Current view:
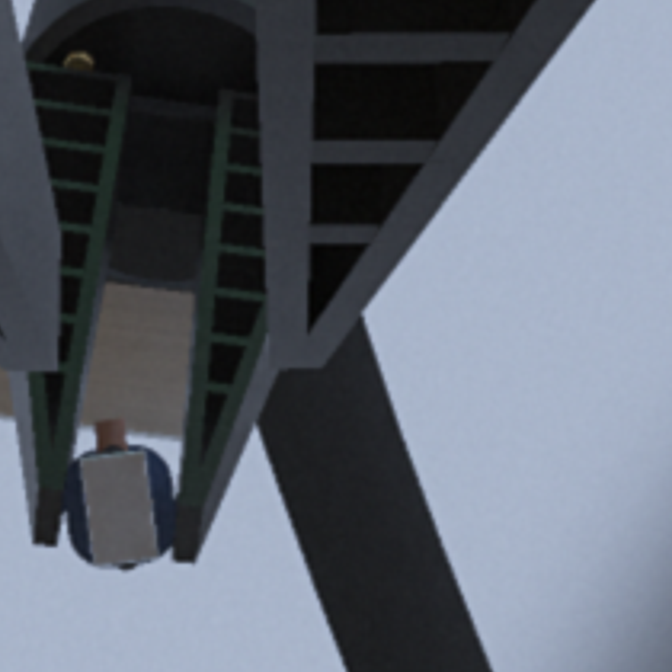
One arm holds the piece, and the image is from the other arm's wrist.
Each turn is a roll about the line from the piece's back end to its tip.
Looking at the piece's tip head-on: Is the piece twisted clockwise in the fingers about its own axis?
No
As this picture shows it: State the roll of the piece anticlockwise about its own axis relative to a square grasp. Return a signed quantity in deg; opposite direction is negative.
15
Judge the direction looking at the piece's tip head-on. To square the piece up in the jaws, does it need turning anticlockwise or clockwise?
Clockwise
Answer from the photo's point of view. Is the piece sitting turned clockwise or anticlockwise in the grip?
Anticlockwise
